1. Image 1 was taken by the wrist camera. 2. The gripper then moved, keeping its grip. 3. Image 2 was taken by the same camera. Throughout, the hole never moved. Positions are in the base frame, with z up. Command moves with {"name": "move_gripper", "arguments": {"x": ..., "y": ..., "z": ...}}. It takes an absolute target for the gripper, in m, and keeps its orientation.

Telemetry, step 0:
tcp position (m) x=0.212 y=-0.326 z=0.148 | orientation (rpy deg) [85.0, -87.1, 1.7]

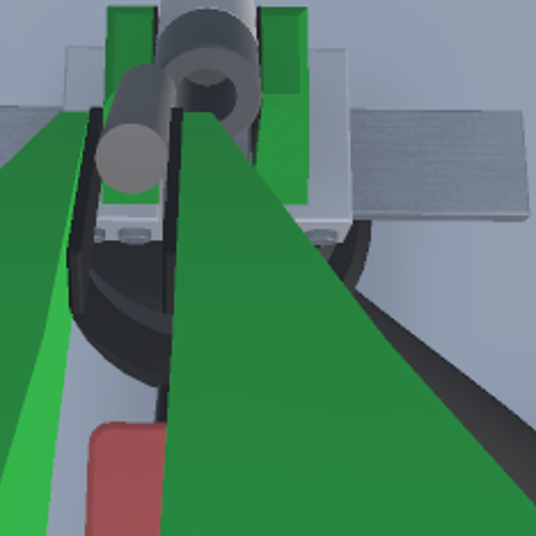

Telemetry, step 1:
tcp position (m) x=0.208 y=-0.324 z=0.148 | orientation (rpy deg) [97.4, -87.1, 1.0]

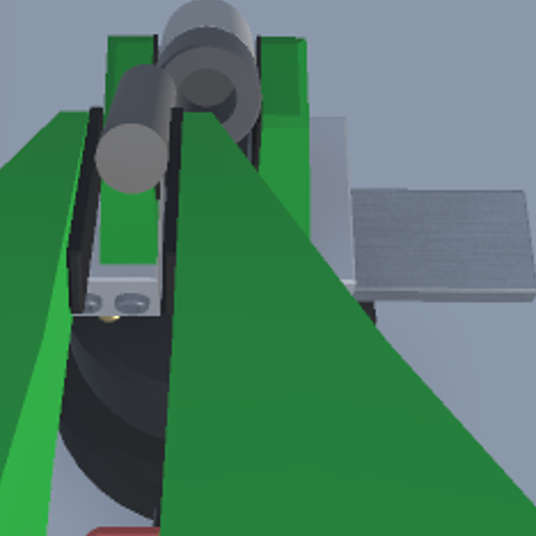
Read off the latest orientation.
[97.4, -87.1, 1.0]
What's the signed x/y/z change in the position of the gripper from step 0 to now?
x=-0.004 y=0.002 z=0.000
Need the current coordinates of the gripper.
x=0.208 y=-0.324 z=0.148
